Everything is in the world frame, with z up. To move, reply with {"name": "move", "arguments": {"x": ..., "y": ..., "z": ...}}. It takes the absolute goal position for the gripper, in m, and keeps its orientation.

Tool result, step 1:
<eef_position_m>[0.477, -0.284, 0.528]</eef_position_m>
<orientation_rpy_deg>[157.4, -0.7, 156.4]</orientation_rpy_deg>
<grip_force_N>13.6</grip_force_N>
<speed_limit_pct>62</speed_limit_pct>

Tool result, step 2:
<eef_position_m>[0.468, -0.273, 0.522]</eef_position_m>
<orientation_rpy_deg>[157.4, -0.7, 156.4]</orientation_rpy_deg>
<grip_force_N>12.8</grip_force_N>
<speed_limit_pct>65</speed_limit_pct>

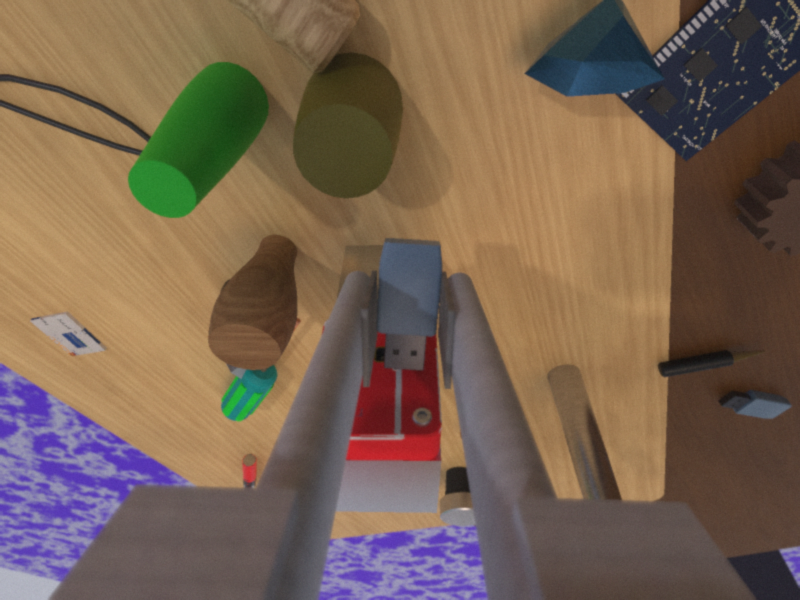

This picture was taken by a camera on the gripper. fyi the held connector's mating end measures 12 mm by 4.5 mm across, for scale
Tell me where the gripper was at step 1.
[0.477, -0.284, 0.528]
